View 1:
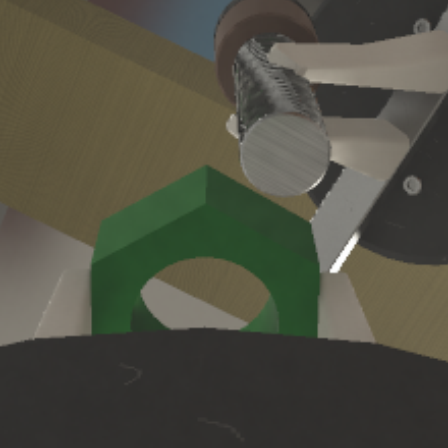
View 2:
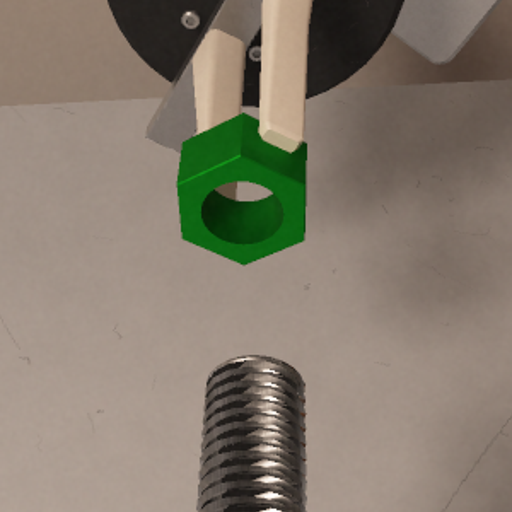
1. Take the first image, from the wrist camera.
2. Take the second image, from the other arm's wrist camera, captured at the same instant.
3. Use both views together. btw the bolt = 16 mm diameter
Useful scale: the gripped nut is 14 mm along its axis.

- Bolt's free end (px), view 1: (285, 155)
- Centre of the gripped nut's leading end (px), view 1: (205, 276)
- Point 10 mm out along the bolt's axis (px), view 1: (289, 176)
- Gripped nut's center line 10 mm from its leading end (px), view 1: (205, 312)
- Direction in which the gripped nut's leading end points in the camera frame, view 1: [0.00, -0.26, 0.97]
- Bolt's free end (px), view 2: (255, 384)
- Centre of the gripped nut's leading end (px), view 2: (242, 214)
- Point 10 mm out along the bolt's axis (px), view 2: (256, 336)
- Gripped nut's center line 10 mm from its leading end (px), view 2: (244, 182)
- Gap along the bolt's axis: 54 mm
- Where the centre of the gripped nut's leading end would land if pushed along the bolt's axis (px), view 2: (232, 432)
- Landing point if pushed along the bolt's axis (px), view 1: (207, 138)
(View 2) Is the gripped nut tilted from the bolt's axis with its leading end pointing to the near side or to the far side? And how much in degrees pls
0°
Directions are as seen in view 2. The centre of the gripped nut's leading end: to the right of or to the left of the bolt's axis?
Left
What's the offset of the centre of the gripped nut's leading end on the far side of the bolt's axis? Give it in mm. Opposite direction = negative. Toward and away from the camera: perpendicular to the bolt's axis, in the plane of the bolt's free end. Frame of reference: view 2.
13
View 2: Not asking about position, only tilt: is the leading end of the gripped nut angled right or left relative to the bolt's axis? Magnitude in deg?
Left, 1°
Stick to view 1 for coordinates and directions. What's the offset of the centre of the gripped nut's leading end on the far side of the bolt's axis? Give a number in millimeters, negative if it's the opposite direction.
-4
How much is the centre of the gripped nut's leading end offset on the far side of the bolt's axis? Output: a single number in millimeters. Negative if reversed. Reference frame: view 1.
-4
